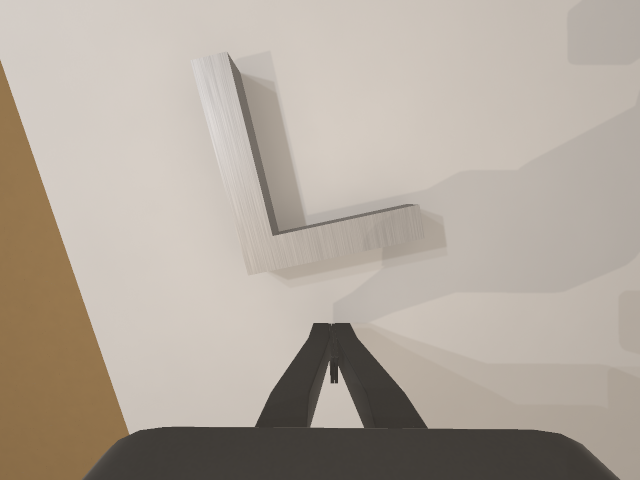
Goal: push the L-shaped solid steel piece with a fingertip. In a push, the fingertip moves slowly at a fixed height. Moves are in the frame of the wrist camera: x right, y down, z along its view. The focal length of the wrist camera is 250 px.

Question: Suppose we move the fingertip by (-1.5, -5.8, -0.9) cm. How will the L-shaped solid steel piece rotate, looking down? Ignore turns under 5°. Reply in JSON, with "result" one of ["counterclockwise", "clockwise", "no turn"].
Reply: {"result": "no turn"}
